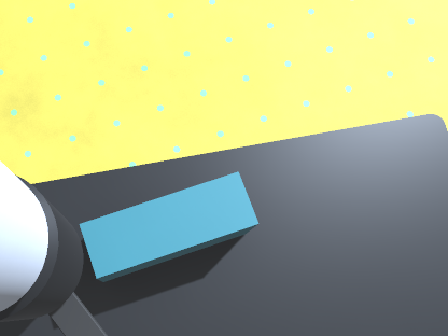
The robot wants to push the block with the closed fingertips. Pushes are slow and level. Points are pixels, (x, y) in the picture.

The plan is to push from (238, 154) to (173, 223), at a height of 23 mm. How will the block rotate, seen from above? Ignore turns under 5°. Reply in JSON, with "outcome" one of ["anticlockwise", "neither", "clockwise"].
{"outcome": "clockwise"}
